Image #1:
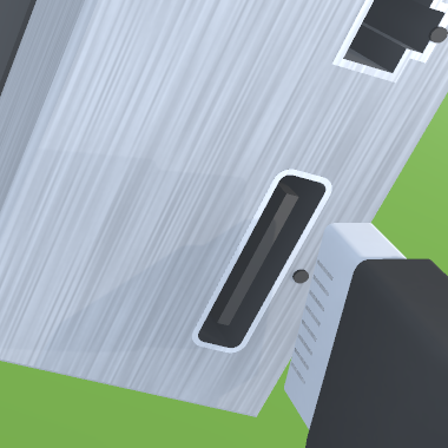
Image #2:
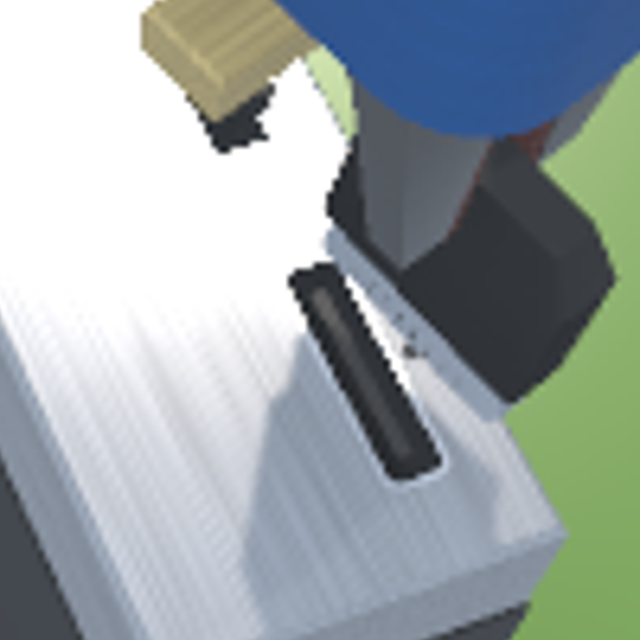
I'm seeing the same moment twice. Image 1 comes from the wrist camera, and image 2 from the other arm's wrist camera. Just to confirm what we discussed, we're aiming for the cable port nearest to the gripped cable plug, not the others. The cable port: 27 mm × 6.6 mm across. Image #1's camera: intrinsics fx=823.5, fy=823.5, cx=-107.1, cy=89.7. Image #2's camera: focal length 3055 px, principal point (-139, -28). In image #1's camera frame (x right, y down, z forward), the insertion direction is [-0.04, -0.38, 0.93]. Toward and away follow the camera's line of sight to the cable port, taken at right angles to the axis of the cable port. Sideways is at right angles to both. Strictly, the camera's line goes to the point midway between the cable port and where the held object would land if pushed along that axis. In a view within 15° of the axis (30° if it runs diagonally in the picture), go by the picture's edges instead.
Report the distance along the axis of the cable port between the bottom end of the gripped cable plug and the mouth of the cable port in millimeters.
7.8 mm

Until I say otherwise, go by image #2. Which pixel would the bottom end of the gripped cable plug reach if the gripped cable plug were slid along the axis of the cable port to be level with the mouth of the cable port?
(405, 353)

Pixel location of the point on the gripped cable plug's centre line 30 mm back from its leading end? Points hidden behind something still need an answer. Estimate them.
(489, 192)

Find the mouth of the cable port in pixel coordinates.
(362, 369)

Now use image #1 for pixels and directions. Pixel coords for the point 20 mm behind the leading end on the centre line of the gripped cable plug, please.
(423, 437)

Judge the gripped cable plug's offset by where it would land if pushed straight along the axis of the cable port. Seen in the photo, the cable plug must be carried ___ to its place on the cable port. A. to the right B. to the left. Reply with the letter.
B

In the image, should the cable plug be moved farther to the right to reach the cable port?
No

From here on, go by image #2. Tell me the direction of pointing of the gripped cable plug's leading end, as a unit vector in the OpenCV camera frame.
[-0.07, 0.52, 0.85]

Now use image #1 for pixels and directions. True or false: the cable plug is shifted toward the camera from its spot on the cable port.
False

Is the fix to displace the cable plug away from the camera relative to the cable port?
No

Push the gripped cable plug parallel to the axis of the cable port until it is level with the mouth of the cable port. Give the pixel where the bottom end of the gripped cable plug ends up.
(295, 274)

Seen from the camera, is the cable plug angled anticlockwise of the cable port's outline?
Yes

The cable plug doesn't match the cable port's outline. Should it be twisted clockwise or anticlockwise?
clockwise

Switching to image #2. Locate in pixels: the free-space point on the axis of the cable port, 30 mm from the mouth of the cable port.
(420, 236)

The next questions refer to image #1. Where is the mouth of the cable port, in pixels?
(259, 265)

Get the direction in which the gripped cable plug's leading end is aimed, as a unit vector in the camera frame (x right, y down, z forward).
[-0.02, -0.41, 0.91]

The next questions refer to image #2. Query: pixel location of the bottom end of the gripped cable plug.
(421, 321)

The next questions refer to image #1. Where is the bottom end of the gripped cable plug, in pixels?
(325, 310)

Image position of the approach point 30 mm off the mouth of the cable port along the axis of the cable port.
(395, 438)

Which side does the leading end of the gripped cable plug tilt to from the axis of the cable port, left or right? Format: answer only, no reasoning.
Right
